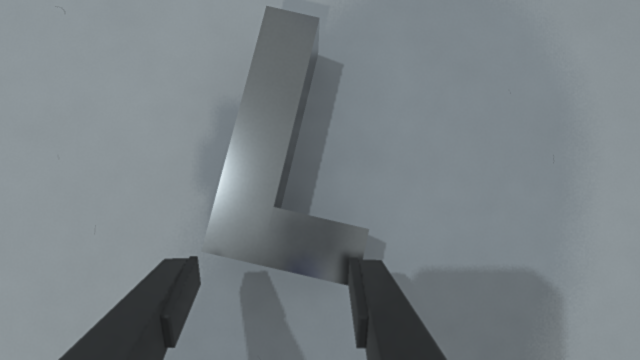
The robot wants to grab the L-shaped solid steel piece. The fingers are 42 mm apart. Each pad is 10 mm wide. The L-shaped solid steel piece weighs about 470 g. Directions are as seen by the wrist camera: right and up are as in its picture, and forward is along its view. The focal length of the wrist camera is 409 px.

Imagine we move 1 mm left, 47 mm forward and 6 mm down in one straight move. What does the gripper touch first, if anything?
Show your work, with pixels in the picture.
Path of the gripper's tip: (274, 270) to (284, 260)
Height above the table: 39 mm to -8 mm
After 9 mm, a finger hits the L-shaped solid steel piece at (347, 280).
Answer: The L-shaped solid steel piece

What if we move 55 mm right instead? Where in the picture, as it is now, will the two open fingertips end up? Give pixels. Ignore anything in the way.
(396, 269) and (543, 270)

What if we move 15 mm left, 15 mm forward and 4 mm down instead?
(168, 273) and (300, 274)

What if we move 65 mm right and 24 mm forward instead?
(412, 254) and (534, 255)

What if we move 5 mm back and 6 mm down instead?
(194, 296) and (350, 297)

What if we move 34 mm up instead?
(199, 148) and (348, 149)

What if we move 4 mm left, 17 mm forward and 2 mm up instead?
(202, 251) and (332, 252)

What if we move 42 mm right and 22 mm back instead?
(355, 291) and (538, 292)
